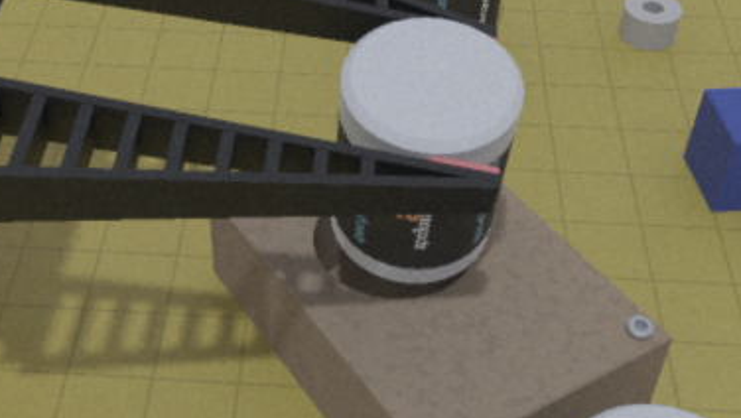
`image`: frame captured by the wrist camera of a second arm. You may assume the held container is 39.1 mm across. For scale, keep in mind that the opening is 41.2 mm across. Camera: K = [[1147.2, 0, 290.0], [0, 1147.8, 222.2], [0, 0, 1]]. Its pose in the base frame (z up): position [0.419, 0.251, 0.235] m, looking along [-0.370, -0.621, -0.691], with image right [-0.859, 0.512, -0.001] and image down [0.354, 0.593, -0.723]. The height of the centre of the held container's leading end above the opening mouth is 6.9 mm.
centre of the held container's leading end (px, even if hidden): (409, 221)
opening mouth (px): (393, 239)
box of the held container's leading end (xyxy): [339, 166, 479, 280]
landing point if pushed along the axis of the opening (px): (407, 241)
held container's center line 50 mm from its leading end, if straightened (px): (425, 55)

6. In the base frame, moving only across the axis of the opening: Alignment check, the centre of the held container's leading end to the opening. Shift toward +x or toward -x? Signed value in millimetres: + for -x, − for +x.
-2.5

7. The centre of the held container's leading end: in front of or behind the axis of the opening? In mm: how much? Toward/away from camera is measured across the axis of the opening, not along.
in front, 0.3 mm

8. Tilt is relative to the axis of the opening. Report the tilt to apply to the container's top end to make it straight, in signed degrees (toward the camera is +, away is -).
-10°

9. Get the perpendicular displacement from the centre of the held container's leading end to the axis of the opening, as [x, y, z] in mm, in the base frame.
[2.5, -2.4, 0.0]

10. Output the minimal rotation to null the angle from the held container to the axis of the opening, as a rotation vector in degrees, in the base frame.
[9, -5, 0]

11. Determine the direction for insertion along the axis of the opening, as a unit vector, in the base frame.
[0.00, 0.00, -1.00]
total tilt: 10°
